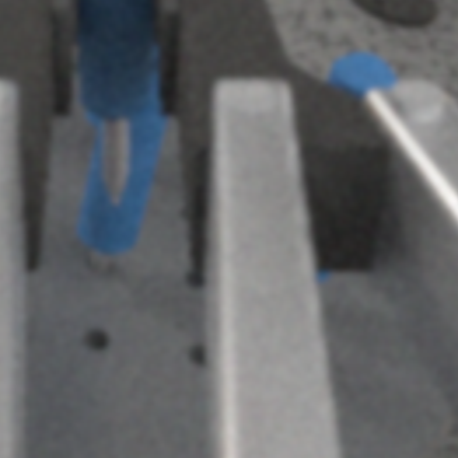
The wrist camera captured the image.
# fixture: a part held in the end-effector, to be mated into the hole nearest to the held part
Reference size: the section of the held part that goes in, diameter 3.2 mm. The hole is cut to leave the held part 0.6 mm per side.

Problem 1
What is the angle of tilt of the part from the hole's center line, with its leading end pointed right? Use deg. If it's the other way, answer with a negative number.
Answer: 10.4

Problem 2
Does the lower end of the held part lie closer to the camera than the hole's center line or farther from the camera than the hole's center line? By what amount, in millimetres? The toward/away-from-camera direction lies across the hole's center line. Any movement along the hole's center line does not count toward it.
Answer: Farther, 1.0 mm

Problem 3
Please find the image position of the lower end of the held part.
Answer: (115, 204)

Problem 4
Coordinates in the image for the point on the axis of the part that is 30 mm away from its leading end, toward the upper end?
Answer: (115, 23)

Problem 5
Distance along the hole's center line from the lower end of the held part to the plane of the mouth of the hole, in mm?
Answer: 25.3 mm

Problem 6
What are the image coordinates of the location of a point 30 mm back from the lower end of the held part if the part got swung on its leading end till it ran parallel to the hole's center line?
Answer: (156, 27)

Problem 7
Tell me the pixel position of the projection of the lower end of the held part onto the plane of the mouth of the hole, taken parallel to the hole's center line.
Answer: (85, 331)

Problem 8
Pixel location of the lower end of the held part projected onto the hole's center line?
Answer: (127, 212)
